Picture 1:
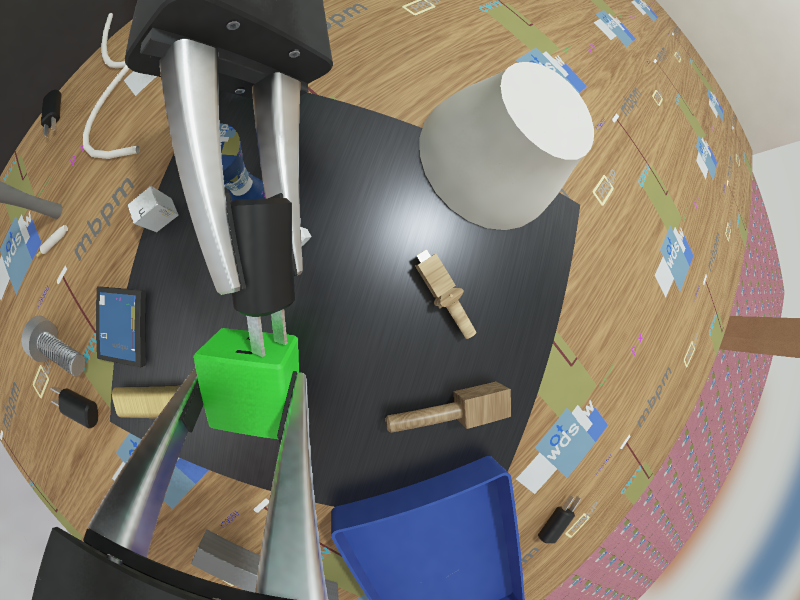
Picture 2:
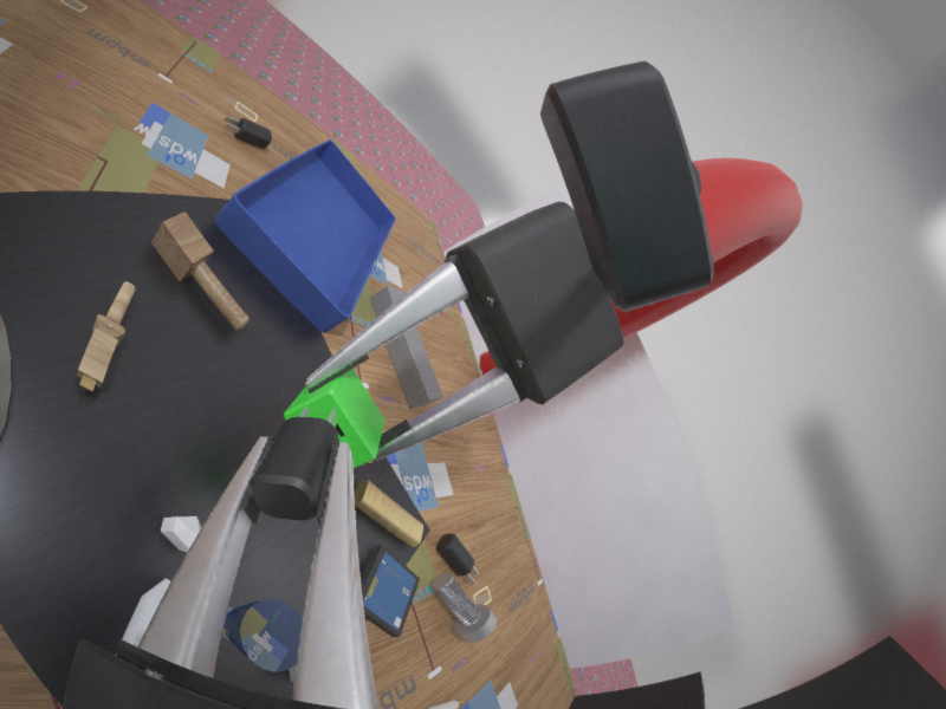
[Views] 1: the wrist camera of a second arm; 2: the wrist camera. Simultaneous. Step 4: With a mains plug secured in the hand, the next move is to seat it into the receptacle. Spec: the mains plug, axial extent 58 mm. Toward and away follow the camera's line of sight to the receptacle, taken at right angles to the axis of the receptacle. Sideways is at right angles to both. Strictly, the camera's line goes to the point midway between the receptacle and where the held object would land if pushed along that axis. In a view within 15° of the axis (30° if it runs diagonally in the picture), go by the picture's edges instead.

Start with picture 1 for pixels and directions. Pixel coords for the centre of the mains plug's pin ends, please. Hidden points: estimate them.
[270, 348]
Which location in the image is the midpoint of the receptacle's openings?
[249, 345]
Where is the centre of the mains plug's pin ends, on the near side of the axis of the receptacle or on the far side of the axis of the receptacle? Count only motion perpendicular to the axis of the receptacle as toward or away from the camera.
Near side
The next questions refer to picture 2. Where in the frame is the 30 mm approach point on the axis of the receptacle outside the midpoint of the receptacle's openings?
[309, 472]
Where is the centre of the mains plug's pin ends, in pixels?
[321, 414]
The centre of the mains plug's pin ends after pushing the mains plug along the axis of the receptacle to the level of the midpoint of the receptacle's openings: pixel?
[322, 412]
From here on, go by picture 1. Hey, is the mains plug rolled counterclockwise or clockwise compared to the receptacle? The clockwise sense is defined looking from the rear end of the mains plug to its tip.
Clockwise
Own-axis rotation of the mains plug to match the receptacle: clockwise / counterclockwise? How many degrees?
Counterclockwise, 28.2°
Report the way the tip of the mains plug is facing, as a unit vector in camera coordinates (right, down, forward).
[-0.03, 0.96, 0.28]
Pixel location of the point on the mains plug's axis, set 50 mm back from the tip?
[259, 220]
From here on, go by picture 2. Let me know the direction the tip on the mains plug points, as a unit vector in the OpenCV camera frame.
[-0.11, -0.32, 0.94]
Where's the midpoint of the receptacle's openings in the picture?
[327, 435]
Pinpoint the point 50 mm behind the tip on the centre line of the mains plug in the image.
[288, 487]
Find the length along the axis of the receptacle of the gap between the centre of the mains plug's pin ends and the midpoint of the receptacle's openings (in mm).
1.6 mm
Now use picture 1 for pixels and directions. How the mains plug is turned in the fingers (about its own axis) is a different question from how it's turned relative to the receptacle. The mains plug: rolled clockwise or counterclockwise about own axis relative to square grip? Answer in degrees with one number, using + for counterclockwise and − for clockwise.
-0.1
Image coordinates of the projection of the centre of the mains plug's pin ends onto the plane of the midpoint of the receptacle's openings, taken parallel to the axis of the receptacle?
[270, 352]
